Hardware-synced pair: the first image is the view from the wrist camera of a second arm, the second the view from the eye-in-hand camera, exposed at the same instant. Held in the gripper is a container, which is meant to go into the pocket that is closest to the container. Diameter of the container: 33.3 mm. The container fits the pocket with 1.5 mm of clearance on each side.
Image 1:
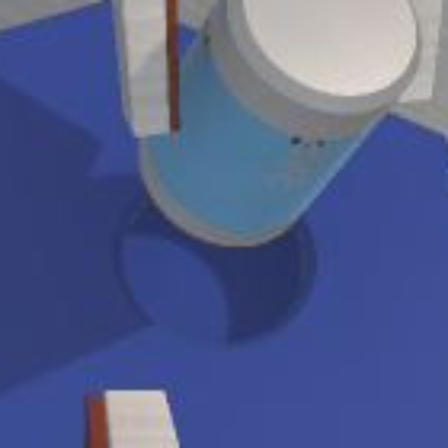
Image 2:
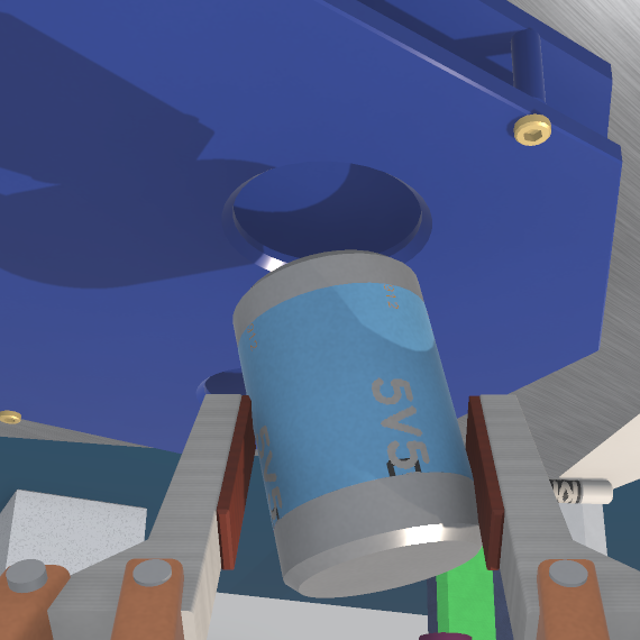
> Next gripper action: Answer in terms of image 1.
Tilt the container's rear end 12° left and 5° to the near side, pivoting on its leading end. Move the container 3.3 mm right and 7.2 mm to the near side. Then slide it straight in.
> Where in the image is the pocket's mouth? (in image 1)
(214, 255)
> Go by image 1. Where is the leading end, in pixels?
(220, 171)
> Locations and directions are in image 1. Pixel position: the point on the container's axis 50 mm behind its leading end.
(329, 15)
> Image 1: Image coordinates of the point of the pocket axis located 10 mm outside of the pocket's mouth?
(221, 232)
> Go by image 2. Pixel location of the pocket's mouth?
(327, 227)
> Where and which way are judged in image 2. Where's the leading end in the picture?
(324, 296)
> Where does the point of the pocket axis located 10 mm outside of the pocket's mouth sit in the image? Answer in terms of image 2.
(326, 272)
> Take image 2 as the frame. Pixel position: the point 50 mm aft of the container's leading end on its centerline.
(388, 568)
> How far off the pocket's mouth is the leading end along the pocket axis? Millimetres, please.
19.7 mm
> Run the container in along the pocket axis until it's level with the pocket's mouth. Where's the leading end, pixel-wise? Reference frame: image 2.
(326, 203)
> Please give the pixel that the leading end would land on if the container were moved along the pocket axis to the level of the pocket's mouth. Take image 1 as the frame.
(207, 219)
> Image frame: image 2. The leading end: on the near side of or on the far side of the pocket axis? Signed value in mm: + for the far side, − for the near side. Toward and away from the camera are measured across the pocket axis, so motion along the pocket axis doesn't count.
-7.9
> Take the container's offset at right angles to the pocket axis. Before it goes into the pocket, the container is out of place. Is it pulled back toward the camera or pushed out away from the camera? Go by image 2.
Pulled back
